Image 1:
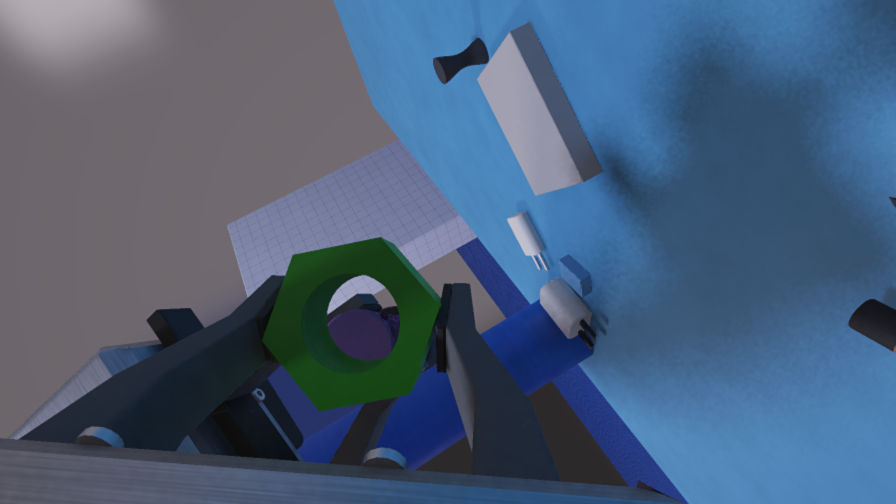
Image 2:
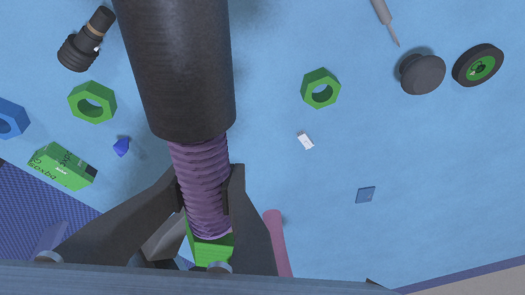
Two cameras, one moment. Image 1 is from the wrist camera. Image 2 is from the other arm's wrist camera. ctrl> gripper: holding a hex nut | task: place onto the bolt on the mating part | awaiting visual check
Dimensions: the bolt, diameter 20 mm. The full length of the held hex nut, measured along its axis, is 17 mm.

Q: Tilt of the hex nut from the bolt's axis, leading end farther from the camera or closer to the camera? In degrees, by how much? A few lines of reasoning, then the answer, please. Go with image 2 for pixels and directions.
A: Leading end at (223, 215)
10 mm back along its center line: (223, 229)
If it were straight, that would be at (225, 229)
The difference has a component of 0.2 px closer to the camera
At about 1.68 px/mm, that's 0.2 / 1.68 = 0.1 mm
Its back end leans asin(0.1 / 10) = 1° that way, so its leading end points farther from the camera
Final answer: farther, 1 degree

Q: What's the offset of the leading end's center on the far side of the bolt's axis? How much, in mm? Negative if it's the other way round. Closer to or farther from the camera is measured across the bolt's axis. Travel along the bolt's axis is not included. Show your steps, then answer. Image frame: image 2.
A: Image 2: leading end at (223, 215), bolt at (212, 221)
Image 1: leading end at (368, 317), bolt at (355, 347)
Let g be the gap along the axis, d the offset away from image 2's camera, and s the offset to the right in image 2
s ≈ 5.0 mm
In image 2 it looks -1.2 mm out along the axis: 0.64 g - 0.77 d + 0.02 s = -1.2
In image 1 it looks -3.5 mm out along the axis: 0.27 g - 0.92 d + 0.27 s = -3.5
Solving: g = 6.7 mm, d = 7.2 mm
Final answer: 7.2

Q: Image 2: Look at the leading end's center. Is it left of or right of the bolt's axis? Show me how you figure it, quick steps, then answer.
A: Leading end at (223, 215), bolt at (212, 221)
Gap along the axis ≈ 6.5 mm
Pushed straight on, it lands at (222, 206)
Its miss has a component of 11.6 px right
Scale that way ≈ 2.32 px/mm
Offset = 11.6 / 2.32 = 5.0 mm
Final answer: right

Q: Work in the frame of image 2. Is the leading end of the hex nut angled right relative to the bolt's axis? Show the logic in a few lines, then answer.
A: Leading end at (223, 215)
10 mm back along its center line: (223, 229)
If it were straight, that would be at (225, 229)
The difference has a component of 2.3 px left
At about 2.09 px/mm, that's 2.3 / 2.09 = 1.1 mm
Its back end leans asin(1.1 / 10) = 6° that way, so its leading end points right
Final answer: yes
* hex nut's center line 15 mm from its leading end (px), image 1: (352, 322)
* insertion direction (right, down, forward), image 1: [0.08, 0.17, 0.98]
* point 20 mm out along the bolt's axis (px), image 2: (217, 248)
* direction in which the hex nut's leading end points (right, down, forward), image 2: [0.09, -0.82, -0.56]
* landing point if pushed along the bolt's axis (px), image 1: (375, 318)
